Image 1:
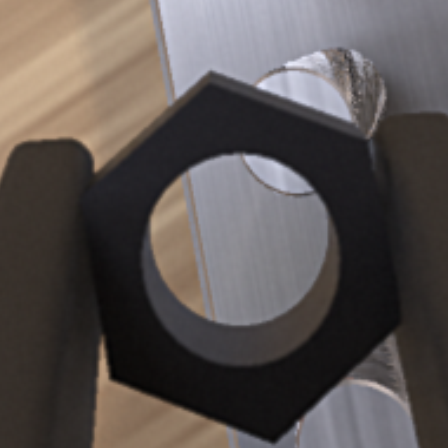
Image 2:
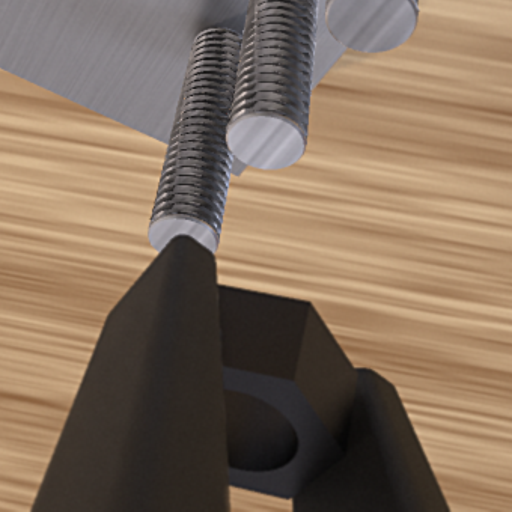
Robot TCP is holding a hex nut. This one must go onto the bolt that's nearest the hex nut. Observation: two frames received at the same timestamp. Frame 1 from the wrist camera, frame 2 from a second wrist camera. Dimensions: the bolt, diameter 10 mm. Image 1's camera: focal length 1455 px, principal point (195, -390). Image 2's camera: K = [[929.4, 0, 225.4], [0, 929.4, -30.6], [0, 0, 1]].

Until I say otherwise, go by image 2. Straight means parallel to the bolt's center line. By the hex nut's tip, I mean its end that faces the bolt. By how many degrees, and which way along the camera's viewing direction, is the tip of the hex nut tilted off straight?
7° away from the camera

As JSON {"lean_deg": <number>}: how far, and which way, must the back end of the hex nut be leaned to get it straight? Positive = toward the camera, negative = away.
{"lean_deg": -7}

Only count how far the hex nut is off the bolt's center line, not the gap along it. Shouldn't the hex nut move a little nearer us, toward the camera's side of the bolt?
No

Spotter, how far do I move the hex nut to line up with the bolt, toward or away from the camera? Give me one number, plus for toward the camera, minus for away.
-2.4 mm

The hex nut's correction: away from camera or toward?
Away from the camera.

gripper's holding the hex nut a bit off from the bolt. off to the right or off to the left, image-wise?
to the right

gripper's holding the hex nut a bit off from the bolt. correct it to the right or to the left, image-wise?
to the left

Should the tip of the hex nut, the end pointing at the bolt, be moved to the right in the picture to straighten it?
No
